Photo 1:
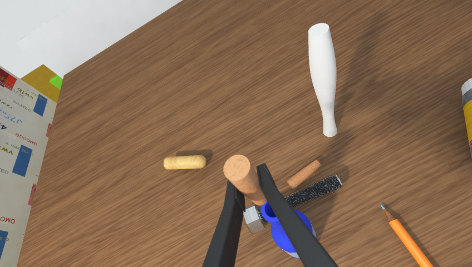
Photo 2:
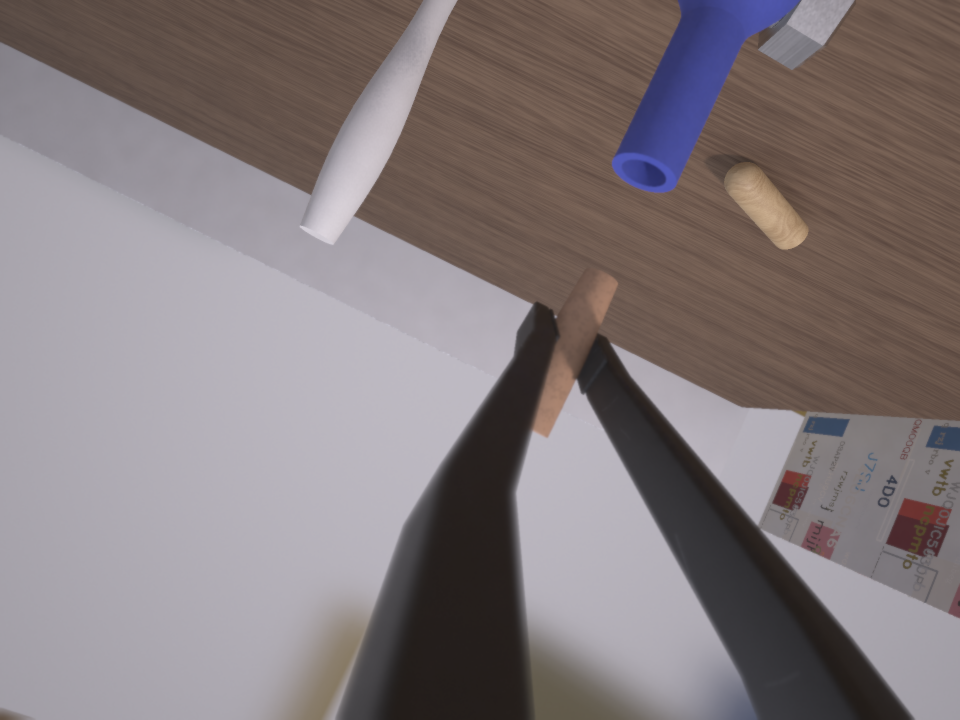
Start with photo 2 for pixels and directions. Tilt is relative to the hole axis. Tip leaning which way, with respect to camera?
Away from the camera.
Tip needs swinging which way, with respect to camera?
Toward the camera.
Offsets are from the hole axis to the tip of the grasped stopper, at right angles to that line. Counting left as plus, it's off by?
-1.6 mm
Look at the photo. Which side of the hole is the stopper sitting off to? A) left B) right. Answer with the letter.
B
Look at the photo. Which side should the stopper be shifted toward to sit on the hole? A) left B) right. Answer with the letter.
A
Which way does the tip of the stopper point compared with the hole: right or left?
Right
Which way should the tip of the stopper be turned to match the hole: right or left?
Left
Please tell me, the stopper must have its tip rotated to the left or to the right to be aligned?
To the left.
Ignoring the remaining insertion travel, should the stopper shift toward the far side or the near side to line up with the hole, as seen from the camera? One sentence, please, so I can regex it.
It should shift toward the far side.
